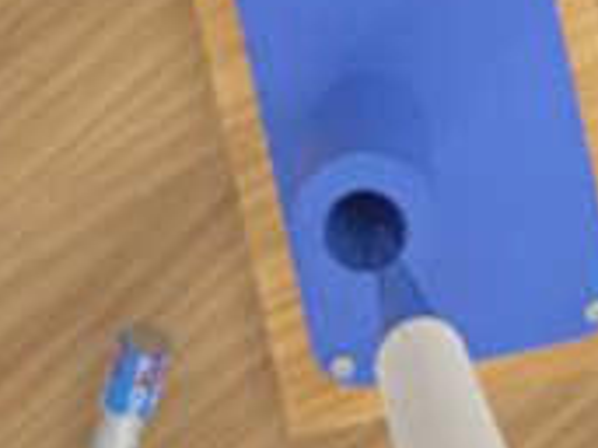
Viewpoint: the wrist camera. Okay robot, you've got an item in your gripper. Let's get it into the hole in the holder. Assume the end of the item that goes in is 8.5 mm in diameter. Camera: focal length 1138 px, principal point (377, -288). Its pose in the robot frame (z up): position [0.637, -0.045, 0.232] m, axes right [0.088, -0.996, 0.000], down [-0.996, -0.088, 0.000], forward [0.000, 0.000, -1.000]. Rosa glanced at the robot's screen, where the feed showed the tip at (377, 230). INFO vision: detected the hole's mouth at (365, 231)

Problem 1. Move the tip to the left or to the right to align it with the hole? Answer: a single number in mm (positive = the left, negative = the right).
1.9
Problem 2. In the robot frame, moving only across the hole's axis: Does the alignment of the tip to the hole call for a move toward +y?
Yes
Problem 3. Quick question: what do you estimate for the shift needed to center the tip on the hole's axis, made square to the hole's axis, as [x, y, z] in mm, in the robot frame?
[-4.2, 1.6, 0.0]
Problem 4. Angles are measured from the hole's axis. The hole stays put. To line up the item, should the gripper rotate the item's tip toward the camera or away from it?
Rotate the tip 2.3° toward the camera.
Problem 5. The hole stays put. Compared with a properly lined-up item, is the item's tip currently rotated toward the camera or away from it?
The tip is rotated 2.3° away from the camera.
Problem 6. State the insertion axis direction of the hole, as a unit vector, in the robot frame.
[0.00, 0.00, -1.00]
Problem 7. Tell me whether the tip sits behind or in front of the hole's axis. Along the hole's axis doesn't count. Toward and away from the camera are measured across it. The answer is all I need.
In front
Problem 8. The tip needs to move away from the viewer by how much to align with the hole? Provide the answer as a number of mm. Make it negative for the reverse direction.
4.0
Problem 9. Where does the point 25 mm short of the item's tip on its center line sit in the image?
(403, 309)
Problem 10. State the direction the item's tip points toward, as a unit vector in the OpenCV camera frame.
[-0.14, 0.04, 0.99]
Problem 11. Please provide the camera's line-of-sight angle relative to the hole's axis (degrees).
24.5
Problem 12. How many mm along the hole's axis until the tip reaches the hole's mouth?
8.4 mm
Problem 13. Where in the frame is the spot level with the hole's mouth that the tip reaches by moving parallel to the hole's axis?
(377, 206)
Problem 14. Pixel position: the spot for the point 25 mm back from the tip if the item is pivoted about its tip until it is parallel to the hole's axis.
(377, 317)
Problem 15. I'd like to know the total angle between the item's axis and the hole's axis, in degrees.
8.1
